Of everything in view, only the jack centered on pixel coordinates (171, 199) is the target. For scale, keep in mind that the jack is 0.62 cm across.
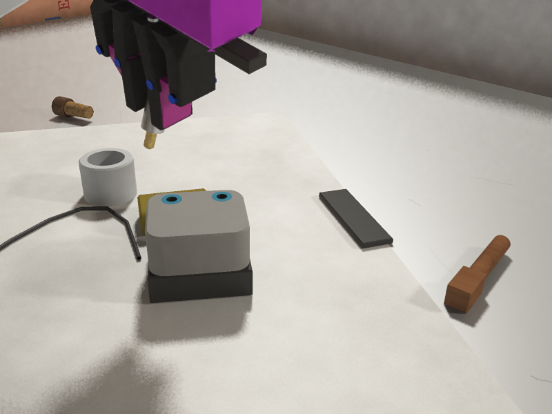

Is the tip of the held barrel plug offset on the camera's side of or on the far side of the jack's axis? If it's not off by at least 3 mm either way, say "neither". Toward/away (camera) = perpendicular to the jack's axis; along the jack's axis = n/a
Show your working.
Tip at [148, 147], jack at [171, 199]
Gap along the axis ≈ 35.5 mm
Pushed straight in, it lands at [154, 207]
Its miss has a component of 7.2 px towards the camera
Scale that way ≈ 0.87 px/mm
Offset = 7.2 / 0.87 = 8.3 mm
Answer: camera's side

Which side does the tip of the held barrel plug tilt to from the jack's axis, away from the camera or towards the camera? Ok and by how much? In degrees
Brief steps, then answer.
Tip at [148, 147]
10 mm back along its center line: [152, 129]
If it were straight, that would be at [146, 129]
The difference has a component of 0.4 px towards the camera
At about 0.73 px/mm, that's 0.4 / 0.73 = 0.5 mm
Its rear end leans asin(0.5 / 10) = 3° that way, so its tip points away from the camera
Answer: 3° away

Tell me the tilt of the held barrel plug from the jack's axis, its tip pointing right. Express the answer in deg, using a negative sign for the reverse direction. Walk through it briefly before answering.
Tip at [148, 147]
10 mm back along its center line: [152, 129]
If it were straight, that would be at [146, 129]
The difference has a component of 5.6 px right
At about 2.03 px/mm, that's 5.6 / 2.03 = 2.8 mm
Its rear end leans asin(2.8 / 10) = 16° that way, so its tip points left
Answer: -16
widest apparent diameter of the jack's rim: 11 px
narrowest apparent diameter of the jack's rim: 5 px
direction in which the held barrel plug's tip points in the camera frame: [-0.30, 0.83, 0.47]
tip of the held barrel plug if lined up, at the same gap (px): [167, 140]
